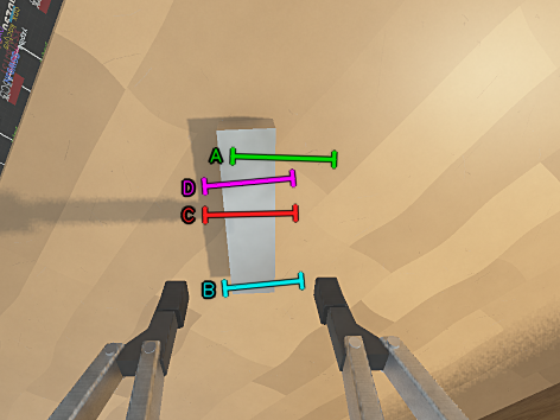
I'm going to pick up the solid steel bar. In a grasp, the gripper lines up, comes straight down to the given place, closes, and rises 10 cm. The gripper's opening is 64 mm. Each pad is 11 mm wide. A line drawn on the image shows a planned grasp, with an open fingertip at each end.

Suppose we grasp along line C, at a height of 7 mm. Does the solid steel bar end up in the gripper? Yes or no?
Yes
